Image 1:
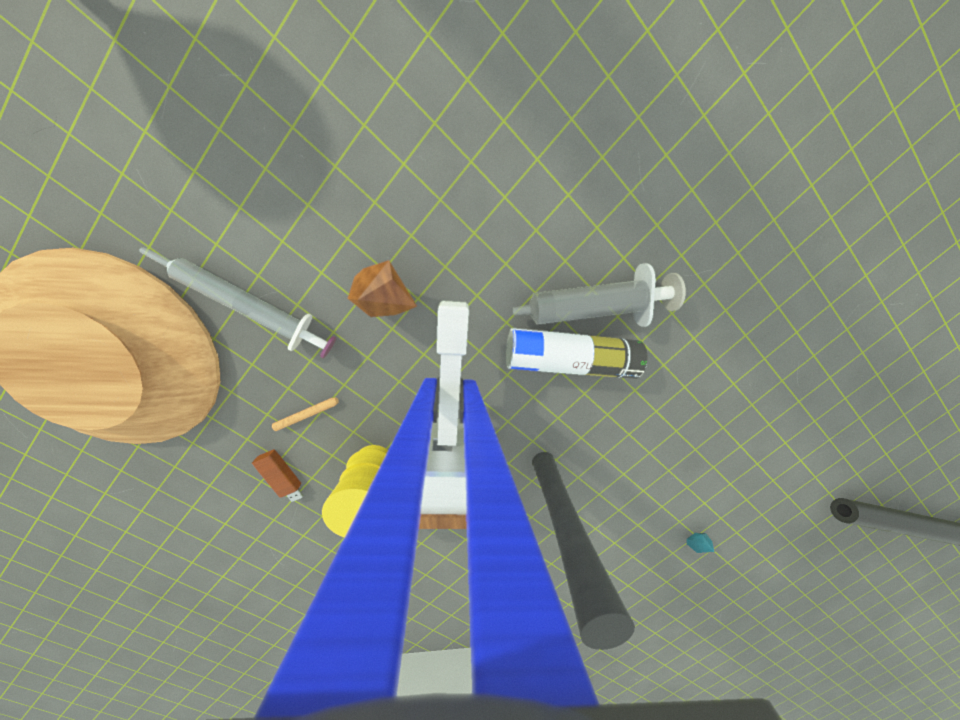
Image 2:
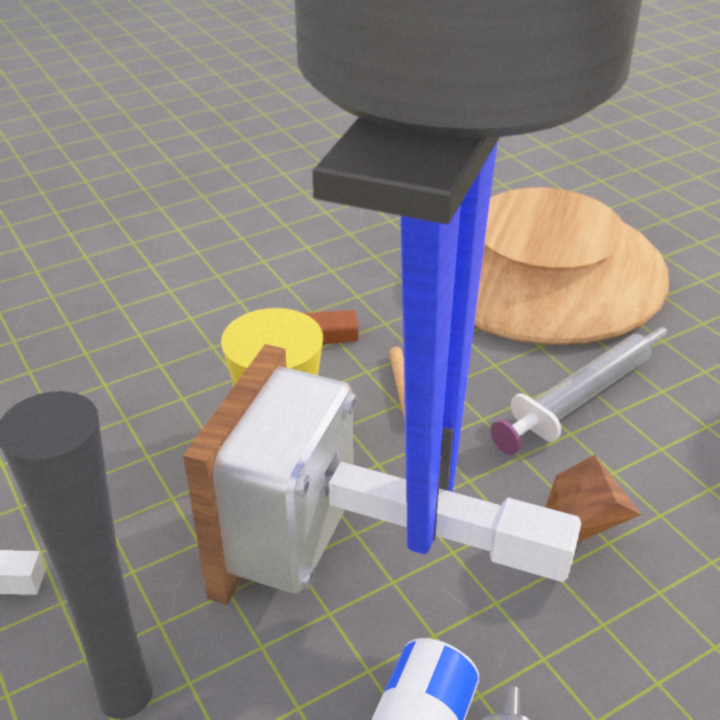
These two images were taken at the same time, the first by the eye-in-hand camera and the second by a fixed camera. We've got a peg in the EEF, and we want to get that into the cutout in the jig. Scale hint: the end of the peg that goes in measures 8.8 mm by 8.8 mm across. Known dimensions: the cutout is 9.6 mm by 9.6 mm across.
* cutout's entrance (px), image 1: (442, 444)
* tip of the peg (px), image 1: (447, 440)
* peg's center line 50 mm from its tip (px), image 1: (452, 343)
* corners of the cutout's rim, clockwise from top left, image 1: (433, 438), (452, 439), (452, 450), (432, 450)
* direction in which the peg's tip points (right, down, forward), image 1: [-0.08, 0.94, 0.34]
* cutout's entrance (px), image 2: (332, 473)
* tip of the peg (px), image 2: (335, 483)
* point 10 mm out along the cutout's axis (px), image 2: (365, 482)
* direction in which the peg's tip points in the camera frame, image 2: [-0.93, -0.22, 0.28]
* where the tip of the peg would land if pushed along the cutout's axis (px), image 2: (329, 481)
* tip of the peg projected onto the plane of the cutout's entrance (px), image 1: (447, 443)

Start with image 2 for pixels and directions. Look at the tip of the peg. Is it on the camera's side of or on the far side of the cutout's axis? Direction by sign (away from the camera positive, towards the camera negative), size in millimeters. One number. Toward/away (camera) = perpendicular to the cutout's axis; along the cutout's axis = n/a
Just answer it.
-0.2

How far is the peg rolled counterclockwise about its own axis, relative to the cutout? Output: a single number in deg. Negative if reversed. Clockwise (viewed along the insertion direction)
-1

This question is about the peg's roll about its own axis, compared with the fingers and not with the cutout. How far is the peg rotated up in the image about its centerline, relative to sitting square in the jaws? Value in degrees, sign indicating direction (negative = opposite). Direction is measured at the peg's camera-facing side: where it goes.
1

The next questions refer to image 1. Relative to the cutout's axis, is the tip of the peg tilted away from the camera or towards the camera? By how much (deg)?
0°
